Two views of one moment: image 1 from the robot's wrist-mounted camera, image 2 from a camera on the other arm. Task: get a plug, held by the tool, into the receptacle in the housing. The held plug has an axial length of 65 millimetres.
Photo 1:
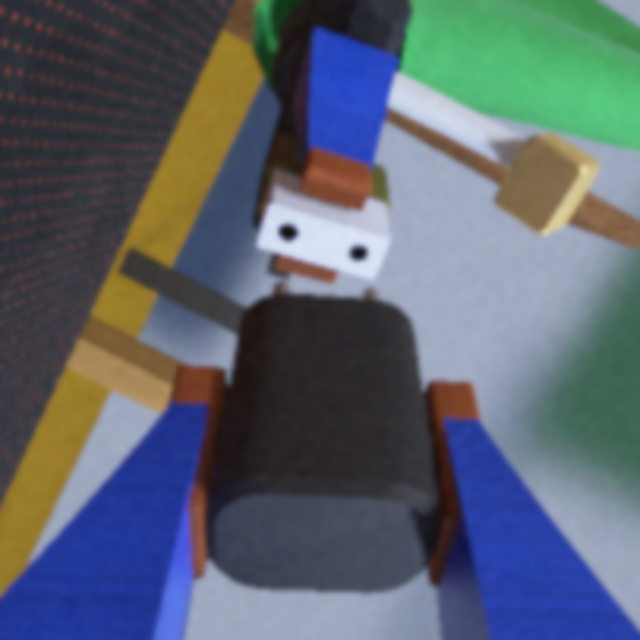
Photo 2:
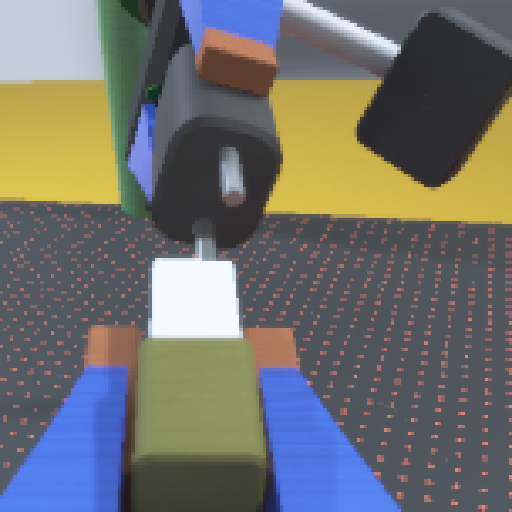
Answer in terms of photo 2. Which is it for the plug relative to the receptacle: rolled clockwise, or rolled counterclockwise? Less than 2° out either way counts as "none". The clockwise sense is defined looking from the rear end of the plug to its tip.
counterclockwise
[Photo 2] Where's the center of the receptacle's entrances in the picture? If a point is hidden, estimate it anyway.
(189, 334)
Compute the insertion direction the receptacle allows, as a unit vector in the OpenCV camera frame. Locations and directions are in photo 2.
[0.05, 0.62, -0.78]
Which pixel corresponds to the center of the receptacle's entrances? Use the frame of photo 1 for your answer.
(323, 243)
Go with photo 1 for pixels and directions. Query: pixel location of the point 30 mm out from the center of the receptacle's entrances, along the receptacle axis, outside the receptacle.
(321, 311)
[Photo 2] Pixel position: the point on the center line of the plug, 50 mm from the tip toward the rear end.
(210, 127)
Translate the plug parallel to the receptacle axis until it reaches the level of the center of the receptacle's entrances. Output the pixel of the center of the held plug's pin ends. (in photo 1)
(328, 219)
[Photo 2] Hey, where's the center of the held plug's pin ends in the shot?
(219, 236)
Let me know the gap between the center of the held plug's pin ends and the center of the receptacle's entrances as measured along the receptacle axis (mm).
31.7 mm
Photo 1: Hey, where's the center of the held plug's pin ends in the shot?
(327, 291)
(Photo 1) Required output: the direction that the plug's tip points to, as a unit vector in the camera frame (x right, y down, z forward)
[-0.03, -0.61, 0.79]
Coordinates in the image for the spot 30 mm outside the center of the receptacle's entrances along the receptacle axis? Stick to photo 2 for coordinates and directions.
(186, 236)
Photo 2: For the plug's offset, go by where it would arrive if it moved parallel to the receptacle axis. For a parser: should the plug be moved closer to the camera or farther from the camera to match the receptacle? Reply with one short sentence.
It should be moved closer to the camera.
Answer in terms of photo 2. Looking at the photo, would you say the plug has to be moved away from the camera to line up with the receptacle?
No
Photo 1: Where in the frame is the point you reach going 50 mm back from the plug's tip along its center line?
(323, 466)
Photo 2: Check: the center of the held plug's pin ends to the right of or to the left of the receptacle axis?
right
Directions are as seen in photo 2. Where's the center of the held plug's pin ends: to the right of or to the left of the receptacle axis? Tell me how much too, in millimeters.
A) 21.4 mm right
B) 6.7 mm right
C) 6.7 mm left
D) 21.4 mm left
B
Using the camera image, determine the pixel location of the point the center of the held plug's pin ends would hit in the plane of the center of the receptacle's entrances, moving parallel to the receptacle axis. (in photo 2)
(228, 338)
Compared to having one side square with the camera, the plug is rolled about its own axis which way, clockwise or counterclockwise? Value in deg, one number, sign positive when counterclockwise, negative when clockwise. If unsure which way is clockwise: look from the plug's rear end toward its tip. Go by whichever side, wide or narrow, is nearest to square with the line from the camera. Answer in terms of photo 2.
21
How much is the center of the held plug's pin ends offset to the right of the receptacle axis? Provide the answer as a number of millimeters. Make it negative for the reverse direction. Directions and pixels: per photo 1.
1.1
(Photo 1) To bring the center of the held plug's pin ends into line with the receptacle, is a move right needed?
no
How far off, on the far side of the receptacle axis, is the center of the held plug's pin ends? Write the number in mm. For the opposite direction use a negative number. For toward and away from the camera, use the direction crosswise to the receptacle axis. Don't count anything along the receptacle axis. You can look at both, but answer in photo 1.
-6.8
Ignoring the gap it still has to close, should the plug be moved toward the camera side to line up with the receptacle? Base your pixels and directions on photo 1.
No
